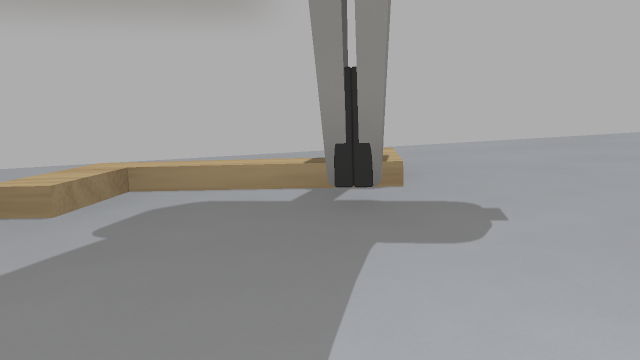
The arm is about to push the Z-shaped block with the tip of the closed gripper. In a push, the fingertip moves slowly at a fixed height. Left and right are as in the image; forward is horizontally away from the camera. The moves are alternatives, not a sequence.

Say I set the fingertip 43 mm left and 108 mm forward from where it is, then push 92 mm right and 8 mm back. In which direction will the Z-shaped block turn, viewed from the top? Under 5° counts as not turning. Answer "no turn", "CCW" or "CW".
CW

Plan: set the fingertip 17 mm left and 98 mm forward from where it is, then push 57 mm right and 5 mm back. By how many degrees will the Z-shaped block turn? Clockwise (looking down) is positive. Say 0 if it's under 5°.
15

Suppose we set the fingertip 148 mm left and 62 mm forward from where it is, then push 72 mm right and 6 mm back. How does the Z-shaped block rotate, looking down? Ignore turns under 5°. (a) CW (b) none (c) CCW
b

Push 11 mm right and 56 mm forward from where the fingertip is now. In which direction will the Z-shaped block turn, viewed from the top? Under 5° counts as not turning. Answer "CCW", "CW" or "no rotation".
CCW

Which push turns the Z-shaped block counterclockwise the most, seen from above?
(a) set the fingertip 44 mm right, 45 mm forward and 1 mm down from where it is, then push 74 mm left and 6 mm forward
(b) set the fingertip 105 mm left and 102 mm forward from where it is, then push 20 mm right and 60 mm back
(b)

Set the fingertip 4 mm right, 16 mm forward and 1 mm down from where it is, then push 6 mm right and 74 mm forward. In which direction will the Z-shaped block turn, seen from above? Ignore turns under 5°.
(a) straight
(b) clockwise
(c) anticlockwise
c

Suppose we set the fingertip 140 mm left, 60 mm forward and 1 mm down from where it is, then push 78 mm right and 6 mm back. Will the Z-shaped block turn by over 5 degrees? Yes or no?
No

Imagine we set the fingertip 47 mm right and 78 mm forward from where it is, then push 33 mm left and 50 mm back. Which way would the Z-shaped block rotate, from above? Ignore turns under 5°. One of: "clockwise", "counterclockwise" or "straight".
clockwise

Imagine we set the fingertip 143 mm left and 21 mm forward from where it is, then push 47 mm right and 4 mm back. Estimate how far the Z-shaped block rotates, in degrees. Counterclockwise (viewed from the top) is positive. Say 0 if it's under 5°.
9

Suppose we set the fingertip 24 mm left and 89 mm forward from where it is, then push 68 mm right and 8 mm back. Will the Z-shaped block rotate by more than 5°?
Yes

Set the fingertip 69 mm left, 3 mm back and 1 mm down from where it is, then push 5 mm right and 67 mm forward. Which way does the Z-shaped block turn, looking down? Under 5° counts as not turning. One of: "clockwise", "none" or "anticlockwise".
clockwise

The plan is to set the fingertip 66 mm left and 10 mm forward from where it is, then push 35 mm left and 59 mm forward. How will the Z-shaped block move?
It slides, and turns clockwise by about 20° (seen from above).

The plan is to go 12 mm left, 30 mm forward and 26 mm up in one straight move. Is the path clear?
Yes

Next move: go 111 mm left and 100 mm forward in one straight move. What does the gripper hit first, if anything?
The Z-shaped block

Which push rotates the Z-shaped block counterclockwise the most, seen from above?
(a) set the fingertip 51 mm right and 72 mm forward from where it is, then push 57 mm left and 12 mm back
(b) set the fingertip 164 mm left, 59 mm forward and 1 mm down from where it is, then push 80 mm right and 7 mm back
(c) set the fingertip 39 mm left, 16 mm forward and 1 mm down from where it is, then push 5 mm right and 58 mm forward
(c)
